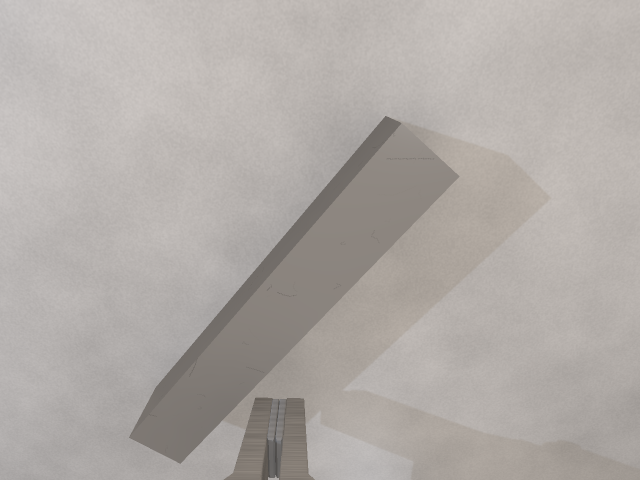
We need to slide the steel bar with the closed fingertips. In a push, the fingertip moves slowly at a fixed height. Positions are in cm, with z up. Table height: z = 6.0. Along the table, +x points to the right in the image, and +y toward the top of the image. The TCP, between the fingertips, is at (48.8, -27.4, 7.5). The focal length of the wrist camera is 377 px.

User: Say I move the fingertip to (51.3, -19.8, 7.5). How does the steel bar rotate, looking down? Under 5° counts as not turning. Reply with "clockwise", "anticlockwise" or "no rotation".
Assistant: anticlockwise

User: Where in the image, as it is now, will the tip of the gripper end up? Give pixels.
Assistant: (362, 202)

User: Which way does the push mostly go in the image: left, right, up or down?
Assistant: up

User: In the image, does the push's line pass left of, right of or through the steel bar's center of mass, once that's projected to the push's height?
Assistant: Right of it
